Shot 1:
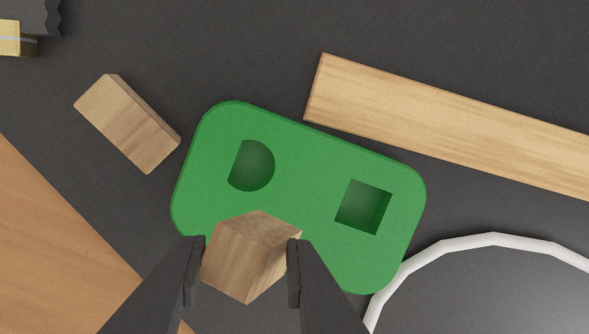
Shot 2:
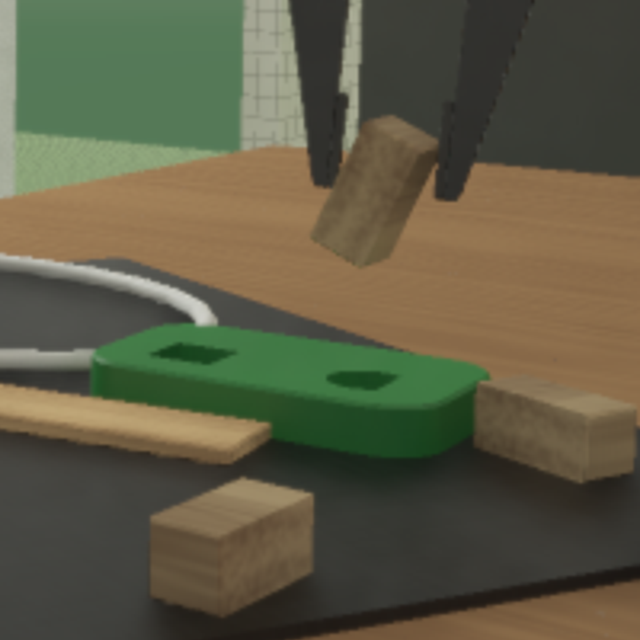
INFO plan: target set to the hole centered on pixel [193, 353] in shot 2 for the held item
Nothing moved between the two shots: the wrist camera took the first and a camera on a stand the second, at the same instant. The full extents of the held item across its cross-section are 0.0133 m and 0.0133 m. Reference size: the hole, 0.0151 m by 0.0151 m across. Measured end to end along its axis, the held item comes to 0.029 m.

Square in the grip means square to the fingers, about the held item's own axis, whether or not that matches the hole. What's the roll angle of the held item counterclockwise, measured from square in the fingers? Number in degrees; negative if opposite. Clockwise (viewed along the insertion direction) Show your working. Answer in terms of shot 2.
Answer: Across its leading end, its midline runs from (324, 235) to (372, 264)
Square in the fingers, that would run from (321, 237) to (374, 261)
So it's rolled about 21° clockwise
Final answer: -21

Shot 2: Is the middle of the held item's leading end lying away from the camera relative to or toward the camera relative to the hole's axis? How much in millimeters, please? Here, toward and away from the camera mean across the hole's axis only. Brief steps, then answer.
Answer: Shot 2: leading end at (348, 249), hole at (193, 353)
Shot 1: leading end at (271, 241), hole at (363, 207)
Let g be the gap along the axis, d the offset away from shot 2's camera, and s the offset to the right in shot 2
s ≈ 32.0 mm
In shot 2 it looks 23.2 mm out along the axis: 0.97 g + 0.23 d - 0.01 s = 23.2
In shot 1 it looks 23.8 mm across the axis (down is positive): 0.67 d + 0.75 s = 23.8
Solving: g = 24.3 mm, d = -0.3 mm
Final answer: toward, 0.3 mm

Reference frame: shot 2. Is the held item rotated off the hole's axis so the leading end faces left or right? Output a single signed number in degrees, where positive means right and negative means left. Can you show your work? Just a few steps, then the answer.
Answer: Leading end at (348, 249)
20 mm back along its center line: (387, 168)
If it were straight, that would be at (350, 156)
The difference has a component of 36.6 px right
At about 4.93 px/mm, that's 36.6 / 4.93 = 7.4 mm
Its rear end leans asin(7.4 / 20) = 22° that way, so its leading end points left
Final answer: -22

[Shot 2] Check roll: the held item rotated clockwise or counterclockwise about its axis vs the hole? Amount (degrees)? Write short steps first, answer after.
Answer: Across its leading end, its midline runs from (324, 235) to (372, 264)
Matched to the hole, that would run from (323, 235) to (372, 263)
So it's rolled about 1° clockwise
Final answer: clockwise, 1 degree

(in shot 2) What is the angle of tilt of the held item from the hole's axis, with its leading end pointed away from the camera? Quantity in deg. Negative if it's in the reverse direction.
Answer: 11

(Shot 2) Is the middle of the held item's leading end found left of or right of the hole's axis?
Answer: right

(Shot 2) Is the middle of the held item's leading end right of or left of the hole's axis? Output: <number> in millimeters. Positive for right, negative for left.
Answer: 32.0
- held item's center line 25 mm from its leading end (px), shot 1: (237, 260)
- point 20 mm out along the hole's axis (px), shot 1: (382, 225)
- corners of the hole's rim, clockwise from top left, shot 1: (351, 178), (392, 193), (375, 235), (333, 221)
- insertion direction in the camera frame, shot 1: [-0.13, -0.18, 0.98]
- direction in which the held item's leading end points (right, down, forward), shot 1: [0.26, -0.02, 0.97]
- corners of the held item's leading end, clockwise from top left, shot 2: (311, 239), (336, 231), (384, 259), (360, 268)
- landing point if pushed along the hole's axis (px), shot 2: (344, 360)
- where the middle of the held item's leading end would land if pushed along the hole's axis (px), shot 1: (265, 216)

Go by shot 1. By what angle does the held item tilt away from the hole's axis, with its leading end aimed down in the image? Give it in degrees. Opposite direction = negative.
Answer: 9

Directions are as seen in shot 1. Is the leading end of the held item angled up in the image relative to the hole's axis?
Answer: no
